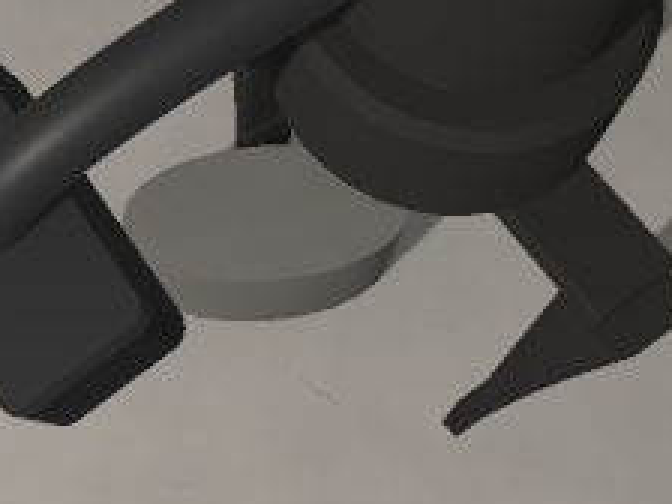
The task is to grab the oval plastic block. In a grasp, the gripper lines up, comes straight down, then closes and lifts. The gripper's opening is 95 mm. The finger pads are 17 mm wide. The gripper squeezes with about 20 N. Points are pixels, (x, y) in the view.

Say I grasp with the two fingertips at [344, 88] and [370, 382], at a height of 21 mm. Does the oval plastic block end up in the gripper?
Yes.
